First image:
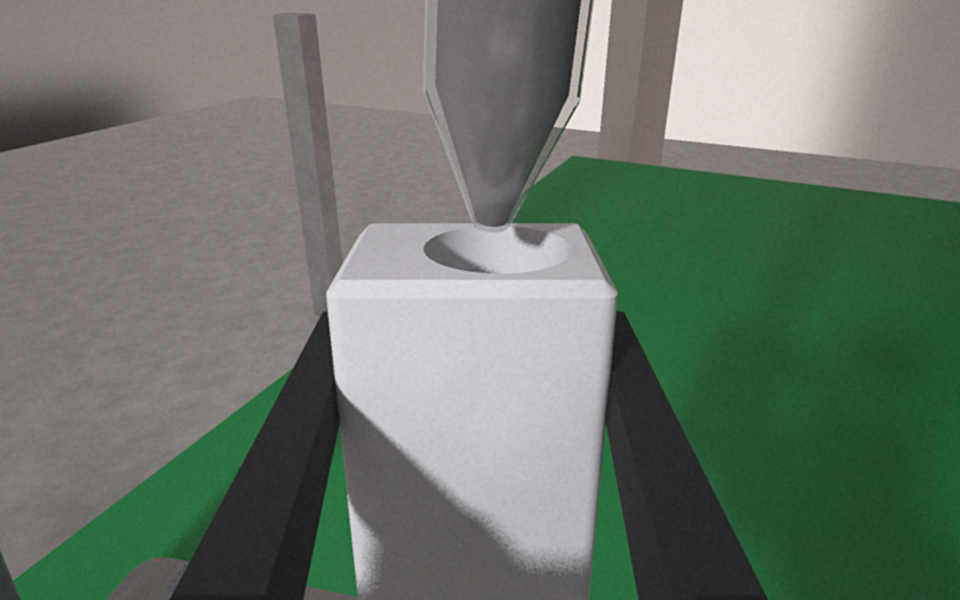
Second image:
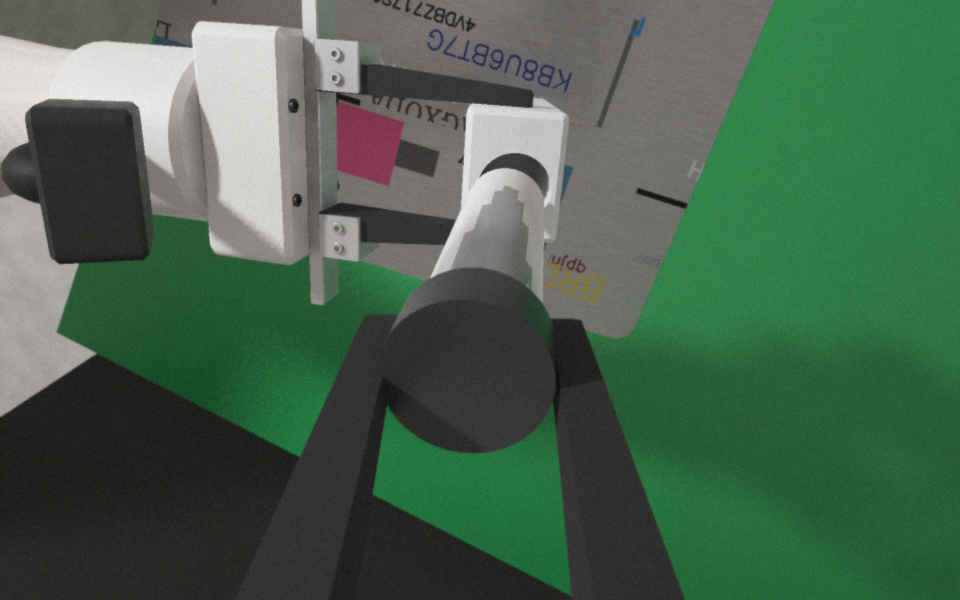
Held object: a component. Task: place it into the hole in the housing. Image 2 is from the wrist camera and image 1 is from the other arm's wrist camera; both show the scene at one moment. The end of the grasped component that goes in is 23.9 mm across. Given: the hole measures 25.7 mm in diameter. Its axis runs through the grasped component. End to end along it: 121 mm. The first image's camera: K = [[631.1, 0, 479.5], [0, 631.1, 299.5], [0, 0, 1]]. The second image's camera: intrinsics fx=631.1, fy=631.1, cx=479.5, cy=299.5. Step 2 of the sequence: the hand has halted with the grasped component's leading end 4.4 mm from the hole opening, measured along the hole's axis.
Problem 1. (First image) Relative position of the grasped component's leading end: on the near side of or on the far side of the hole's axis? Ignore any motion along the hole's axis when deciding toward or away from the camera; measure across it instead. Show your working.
Tip at (491, 225), hole at (497, 247)
Gap along the axis ≈ 4.4 mm
Pushed straight in, it lands at (490, 250)
Its miss has a component of 3.6 px to the near side
Scale that way ≈ 1.87 px/mm
Offset = 3.6 / 1.87 = 1.9 mm
Answer: near side
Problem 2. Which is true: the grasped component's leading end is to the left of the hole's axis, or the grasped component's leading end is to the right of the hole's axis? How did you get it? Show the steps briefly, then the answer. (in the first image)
Tip at (491, 225), hole at (497, 247)
Gap along the axis ≈ 4.4 mm
Pushed straight in, it lands at (490, 250)
Its miss has a component of 6.6 px left
Scale that way ≈ 5.8 px/mm
Offset = 6.6 / 5.8 = 1.1 mm
Answer: left
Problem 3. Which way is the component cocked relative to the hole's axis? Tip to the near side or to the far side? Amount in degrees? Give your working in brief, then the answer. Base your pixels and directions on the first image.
If it were straight, the component would be seen about 73° from end-on
It's seen about 68° from end-on
Its back end leans 73 - 68 = 5° to the near side, so its tip points to the far side
Answer: far side, 5 degrees
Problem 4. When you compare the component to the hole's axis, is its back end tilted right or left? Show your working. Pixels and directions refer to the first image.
Tip at (491, 225)
30 mm back along its center line: (506, 33)
If it were straight, that would be at (492, 31)
The difference has a component of 14.0 px right
At about 6.78 px/mm, that's 14.0 / 6.78 = 2.1 mm
Its back end leans asin(2.1 / 30) = 4° that way, so its tip points left
Answer: right
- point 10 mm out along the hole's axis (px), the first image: (498, 190)
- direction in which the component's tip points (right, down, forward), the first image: [-0.07, 0.88, 0.47]
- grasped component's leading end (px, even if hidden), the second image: (509, 189)
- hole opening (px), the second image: (514, 191)
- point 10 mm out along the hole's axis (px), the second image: (515, 197)
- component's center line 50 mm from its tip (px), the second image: (498, 237)
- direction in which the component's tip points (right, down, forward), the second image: [0.10, -0.41, 0.91]
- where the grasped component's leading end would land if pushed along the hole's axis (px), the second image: (508, 187)
